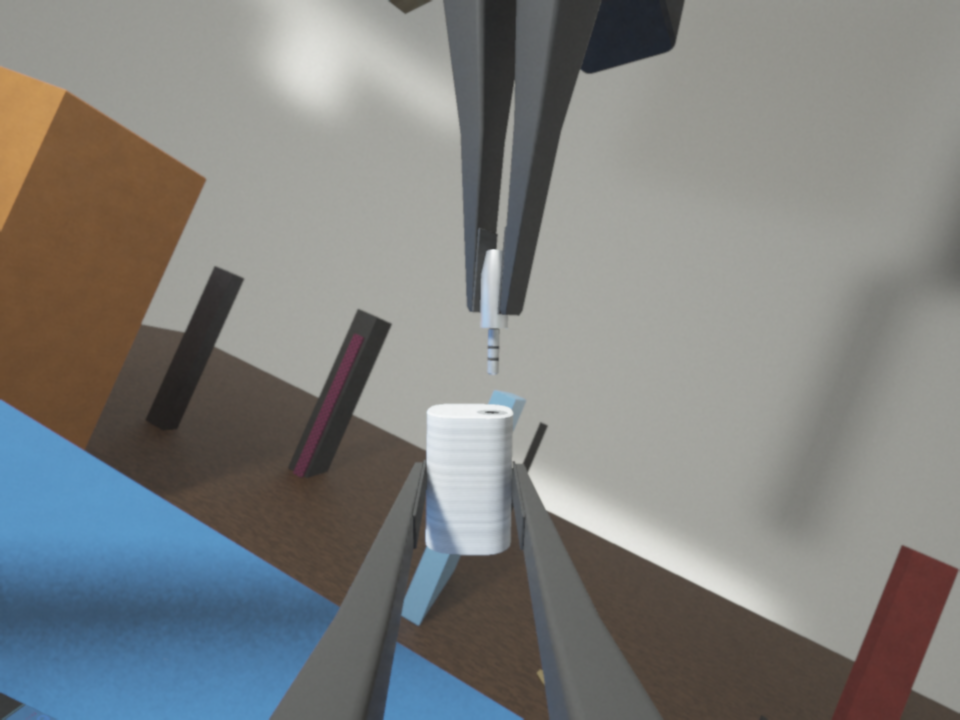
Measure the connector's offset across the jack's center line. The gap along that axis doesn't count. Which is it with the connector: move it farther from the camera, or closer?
Move it closer to the camera, 12 mm.
